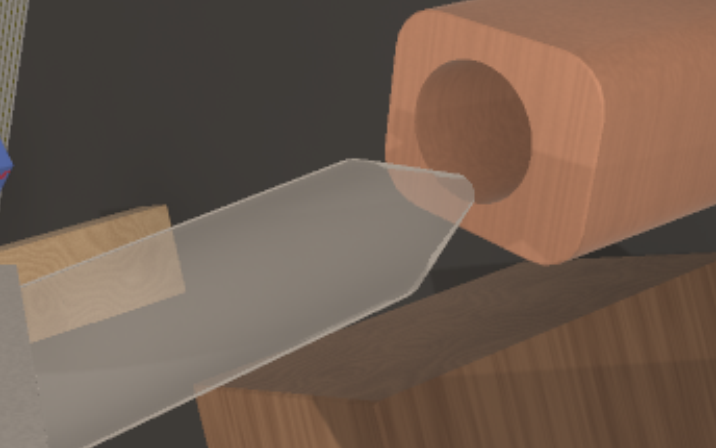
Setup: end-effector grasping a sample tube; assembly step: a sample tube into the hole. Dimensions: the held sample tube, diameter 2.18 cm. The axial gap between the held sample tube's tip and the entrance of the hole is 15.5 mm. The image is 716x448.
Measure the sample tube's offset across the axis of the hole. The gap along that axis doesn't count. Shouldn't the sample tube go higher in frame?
Yes
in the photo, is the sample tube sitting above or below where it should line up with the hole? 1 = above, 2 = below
2
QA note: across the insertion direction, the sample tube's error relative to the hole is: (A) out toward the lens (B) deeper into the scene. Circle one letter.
A
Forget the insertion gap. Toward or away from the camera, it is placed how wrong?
Too much toward the camera
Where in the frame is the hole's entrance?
(470, 132)
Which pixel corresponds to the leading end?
(460, 191)
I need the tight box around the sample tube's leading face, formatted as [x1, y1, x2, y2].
[446, 174, 474, 208]
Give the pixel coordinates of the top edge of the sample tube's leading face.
(454, 174)
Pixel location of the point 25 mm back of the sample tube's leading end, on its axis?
(344, 241)
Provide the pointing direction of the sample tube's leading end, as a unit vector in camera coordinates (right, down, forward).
[0.83, -0.28, 0.48]
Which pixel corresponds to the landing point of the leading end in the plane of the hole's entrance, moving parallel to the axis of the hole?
(528, 169)
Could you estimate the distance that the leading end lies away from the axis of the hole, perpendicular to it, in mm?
12.5 mm
